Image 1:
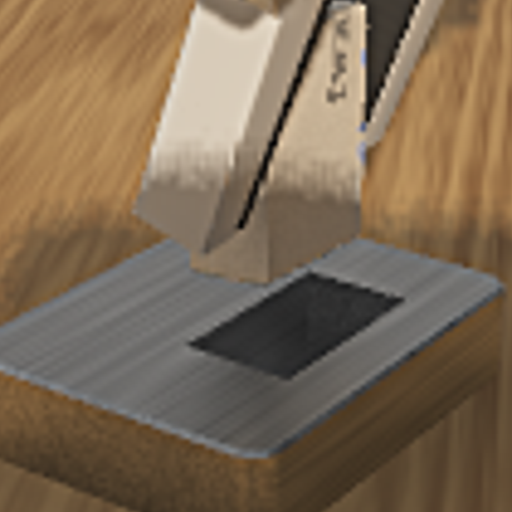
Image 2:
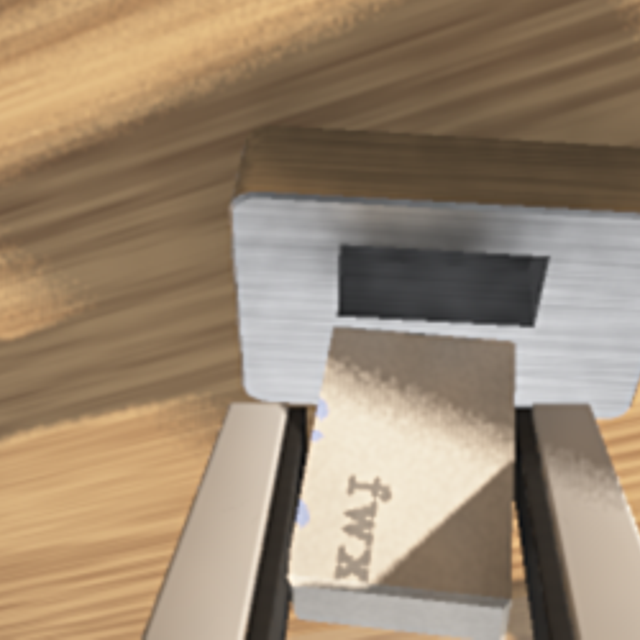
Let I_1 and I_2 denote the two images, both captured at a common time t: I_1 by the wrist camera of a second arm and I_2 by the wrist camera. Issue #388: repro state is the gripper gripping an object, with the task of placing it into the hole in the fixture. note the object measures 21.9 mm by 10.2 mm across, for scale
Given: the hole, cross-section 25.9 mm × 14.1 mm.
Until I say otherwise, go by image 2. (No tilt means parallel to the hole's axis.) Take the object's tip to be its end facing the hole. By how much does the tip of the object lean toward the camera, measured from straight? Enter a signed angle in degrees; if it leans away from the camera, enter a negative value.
3°
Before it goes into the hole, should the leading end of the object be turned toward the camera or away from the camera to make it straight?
away
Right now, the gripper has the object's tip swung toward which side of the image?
Right
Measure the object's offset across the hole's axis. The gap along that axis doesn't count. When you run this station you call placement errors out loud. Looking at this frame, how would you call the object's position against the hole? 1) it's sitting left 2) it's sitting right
1
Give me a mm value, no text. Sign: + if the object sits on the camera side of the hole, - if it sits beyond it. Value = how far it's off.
-4
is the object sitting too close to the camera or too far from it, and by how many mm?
too far from the camera, 4 mm
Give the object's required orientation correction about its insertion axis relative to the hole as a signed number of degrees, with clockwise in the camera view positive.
3°
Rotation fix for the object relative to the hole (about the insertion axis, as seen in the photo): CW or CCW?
CW
